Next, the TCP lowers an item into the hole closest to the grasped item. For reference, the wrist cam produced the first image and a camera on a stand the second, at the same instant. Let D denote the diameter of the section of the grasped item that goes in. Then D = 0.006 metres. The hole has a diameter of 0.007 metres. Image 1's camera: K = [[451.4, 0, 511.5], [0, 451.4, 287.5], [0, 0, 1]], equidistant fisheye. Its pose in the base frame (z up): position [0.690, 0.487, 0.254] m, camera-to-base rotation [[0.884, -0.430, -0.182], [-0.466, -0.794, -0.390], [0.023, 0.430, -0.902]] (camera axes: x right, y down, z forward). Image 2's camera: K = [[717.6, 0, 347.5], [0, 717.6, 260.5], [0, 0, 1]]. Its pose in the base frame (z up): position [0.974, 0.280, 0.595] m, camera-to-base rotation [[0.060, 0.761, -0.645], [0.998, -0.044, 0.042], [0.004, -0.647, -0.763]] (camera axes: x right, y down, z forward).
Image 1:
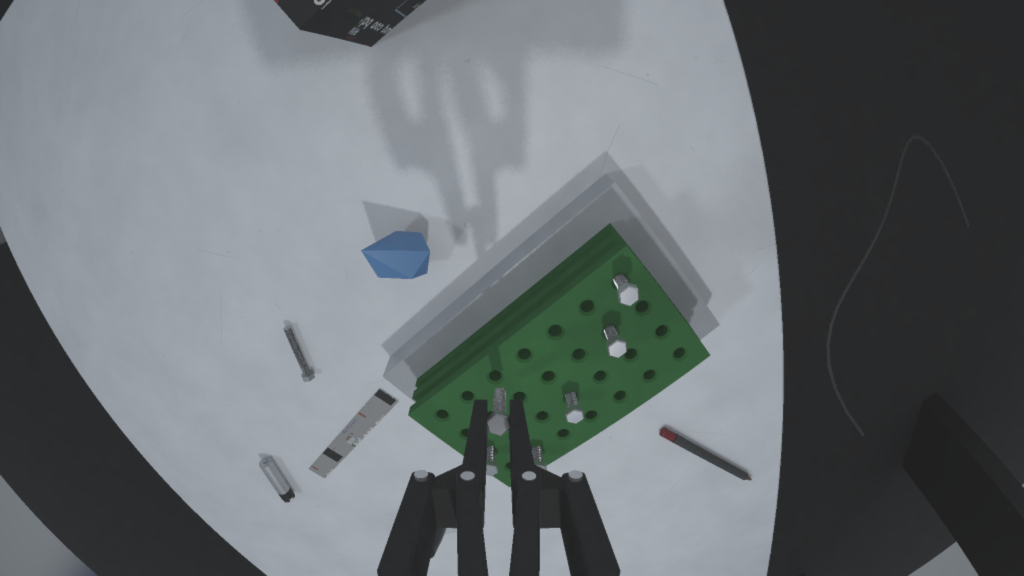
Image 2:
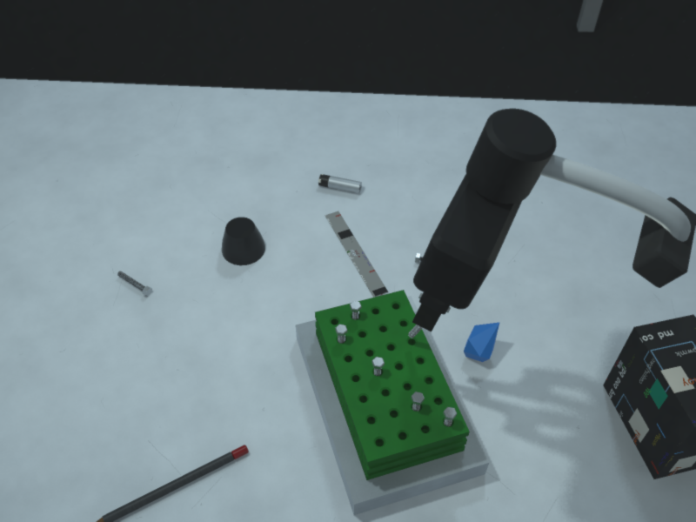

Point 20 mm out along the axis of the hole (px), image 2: (413, 328)
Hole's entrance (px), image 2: (411, 341)
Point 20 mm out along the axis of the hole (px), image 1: (494, 401)
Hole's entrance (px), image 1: (495, 377)
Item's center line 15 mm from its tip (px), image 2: (418, 327)
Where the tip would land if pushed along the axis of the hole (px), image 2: (410, 343)
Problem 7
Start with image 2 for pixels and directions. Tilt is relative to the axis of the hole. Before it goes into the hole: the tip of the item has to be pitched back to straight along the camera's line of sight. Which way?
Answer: Toward the lens
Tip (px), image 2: (411, 335)
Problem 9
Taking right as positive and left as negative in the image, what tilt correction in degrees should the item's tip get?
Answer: 20°
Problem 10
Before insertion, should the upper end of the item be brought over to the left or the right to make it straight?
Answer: left
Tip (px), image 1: (500, 392)
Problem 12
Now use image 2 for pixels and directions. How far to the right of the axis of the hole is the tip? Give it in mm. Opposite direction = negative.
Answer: -1
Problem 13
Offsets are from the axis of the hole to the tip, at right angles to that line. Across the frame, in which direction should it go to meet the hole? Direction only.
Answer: right
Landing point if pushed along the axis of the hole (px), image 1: (500, 378)
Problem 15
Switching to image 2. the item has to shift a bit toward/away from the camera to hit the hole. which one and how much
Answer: away, 2 mm
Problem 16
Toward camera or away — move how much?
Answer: 2 mm away from the camera.
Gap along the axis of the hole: 12 mm
